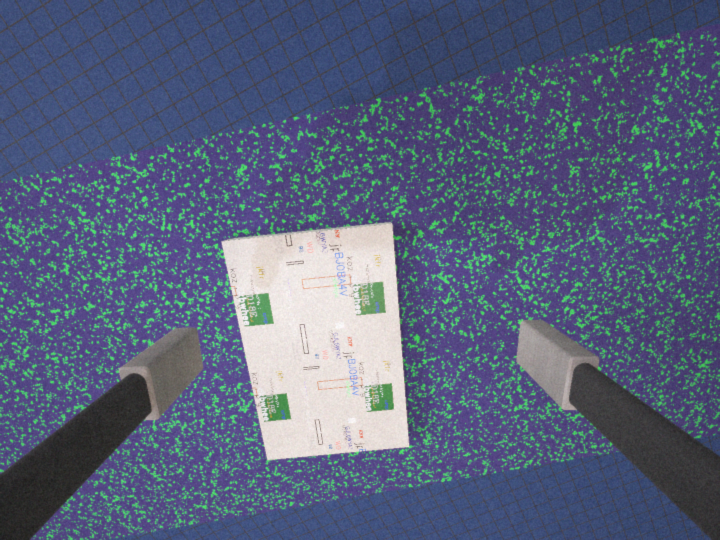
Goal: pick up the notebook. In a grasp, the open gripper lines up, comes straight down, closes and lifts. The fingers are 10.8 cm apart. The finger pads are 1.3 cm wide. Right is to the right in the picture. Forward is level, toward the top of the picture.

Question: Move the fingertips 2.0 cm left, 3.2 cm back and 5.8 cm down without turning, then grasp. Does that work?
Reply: Yes

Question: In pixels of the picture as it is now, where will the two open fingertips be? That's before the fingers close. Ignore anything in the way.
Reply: (224, 350) and (421, 346)
